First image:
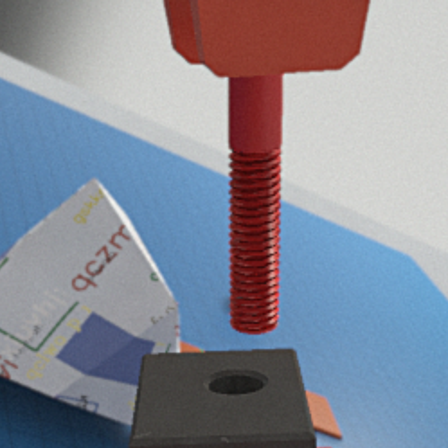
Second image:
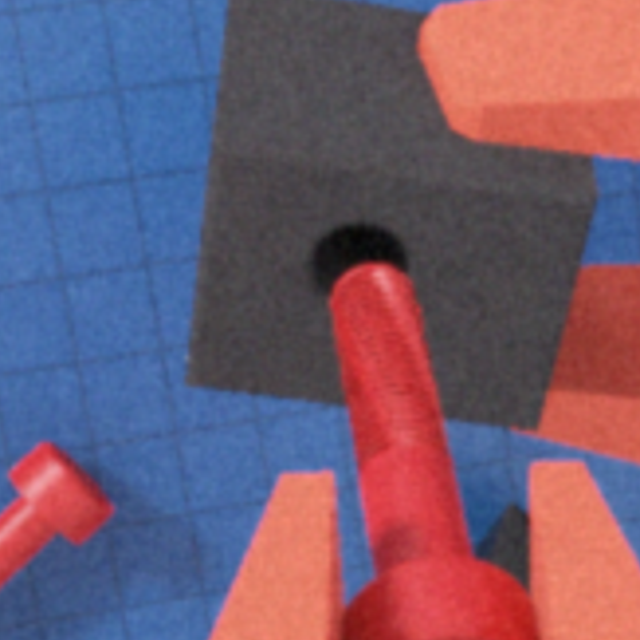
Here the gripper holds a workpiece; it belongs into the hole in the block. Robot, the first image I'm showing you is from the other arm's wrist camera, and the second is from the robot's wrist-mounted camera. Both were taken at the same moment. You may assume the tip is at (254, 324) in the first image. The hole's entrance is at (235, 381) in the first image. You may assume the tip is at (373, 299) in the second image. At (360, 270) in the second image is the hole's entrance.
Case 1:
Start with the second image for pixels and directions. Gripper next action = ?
Tilt the workpiece's back end 5.4° left, pivoting on its tip. Move the workpiece 0.9 mm left and 2.3 mm to the far side. Then guide it straight in.
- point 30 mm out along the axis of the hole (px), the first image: (228, 123)
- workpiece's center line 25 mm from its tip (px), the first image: (255, 103)
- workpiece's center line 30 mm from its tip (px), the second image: (425, 578)
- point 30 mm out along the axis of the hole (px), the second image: (361, 532)
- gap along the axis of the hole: 7.4 mm
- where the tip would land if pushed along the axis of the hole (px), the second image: (372, 242)
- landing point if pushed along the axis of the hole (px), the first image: (255, 382)
